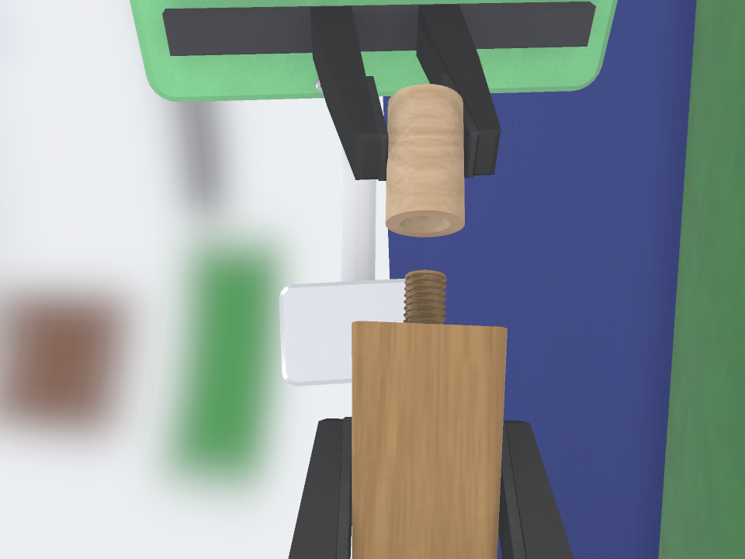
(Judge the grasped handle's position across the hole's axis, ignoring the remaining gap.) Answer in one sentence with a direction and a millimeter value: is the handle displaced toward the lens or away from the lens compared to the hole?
It is displaced 7.4 mm away from the lens.
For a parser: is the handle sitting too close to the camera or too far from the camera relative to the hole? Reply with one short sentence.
It is too far from the camera.
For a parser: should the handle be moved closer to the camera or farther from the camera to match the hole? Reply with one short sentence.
It should be moved closer to the camera.
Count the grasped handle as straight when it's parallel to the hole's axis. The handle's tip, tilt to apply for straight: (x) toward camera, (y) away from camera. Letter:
x
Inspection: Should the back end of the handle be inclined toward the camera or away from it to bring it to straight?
The back end should be inclined 2° away from the camera.
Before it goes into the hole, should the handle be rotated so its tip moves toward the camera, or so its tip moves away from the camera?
It should be rotated so its tip moves toward the camera.
